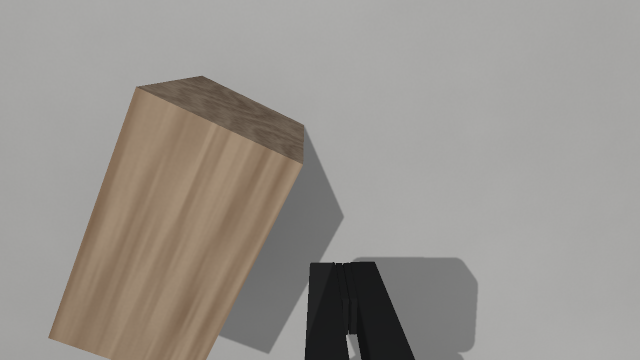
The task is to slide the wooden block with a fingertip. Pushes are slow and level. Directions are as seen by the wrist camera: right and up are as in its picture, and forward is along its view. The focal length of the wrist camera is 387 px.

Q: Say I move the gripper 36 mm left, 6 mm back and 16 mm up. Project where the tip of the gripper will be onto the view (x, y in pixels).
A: (213, 227)

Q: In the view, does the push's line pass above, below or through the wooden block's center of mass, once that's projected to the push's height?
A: Through it

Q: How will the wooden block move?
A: It slides along with almost no turn.
